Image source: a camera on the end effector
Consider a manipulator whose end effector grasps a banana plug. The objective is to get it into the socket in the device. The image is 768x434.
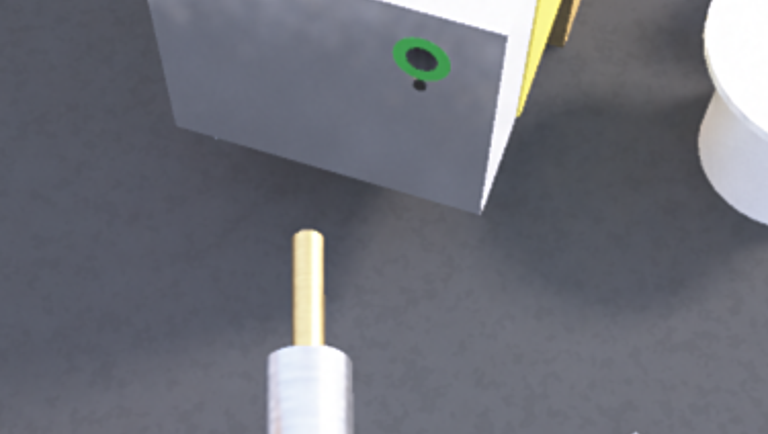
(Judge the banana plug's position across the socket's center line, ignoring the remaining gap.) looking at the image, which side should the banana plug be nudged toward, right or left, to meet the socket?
right

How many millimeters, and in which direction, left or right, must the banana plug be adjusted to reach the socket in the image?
5 mm, right

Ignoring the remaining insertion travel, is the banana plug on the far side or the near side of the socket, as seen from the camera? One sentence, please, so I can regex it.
It is on the far side.

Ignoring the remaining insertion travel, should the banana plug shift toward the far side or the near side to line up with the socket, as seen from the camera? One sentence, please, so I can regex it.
It should shift toward the near side.

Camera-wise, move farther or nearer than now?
Nearer

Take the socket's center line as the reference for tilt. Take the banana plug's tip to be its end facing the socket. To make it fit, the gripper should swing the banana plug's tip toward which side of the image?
Right

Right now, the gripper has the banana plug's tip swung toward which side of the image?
Left

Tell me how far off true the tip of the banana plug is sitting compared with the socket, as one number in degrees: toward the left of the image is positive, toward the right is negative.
19°
